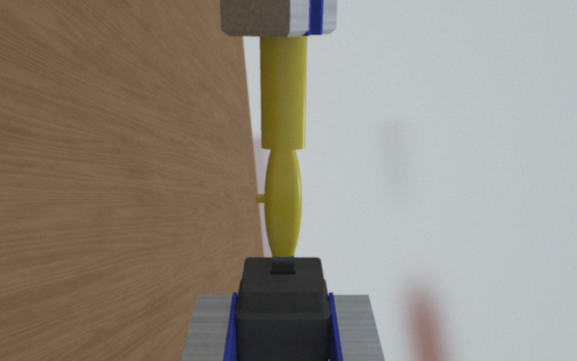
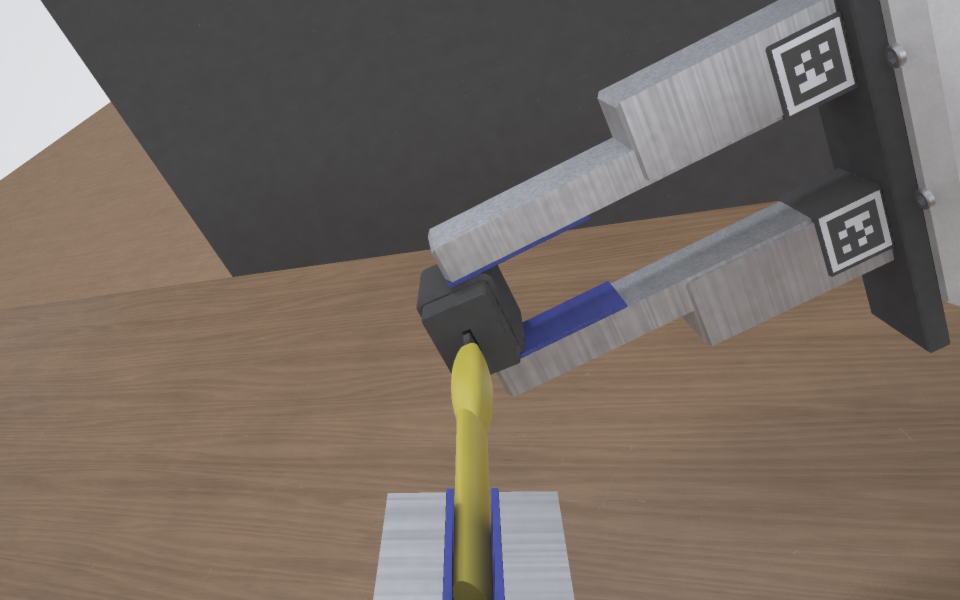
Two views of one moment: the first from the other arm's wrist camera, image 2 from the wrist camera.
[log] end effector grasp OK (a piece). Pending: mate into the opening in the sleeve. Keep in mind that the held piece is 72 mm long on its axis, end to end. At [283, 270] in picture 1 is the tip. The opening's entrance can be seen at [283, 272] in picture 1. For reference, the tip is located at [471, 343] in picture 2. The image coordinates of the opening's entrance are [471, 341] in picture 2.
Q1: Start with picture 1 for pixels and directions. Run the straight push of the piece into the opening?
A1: Yes. It's lined up and straight, so guide it straight in.
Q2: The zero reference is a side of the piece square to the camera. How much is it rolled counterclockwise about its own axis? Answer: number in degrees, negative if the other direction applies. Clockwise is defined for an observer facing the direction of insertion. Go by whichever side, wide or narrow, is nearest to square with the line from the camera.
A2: 0
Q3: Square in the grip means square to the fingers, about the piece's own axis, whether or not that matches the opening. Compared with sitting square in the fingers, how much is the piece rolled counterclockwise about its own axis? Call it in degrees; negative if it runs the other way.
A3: 25
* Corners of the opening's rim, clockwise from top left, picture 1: [270, 270], [295, 270], [295, 274], [270, 274]
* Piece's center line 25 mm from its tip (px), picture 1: [283, 175]
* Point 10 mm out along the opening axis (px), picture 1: [283, 236]
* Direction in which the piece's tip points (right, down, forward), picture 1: [0.00, 0.94, 0.33]
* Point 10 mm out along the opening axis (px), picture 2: [472, 365]
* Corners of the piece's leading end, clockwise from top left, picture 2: [463, 334], [469, 332], [479, 351], [474, 353]
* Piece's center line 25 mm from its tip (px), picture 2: [472, 408]
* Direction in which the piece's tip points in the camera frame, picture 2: [0.00, -0.45, 0.89]
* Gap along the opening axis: 1 mm
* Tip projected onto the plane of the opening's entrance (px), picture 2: [471, 341]
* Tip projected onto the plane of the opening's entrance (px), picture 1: [283, 272]
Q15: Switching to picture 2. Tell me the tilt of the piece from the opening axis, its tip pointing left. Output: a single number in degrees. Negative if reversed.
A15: 0
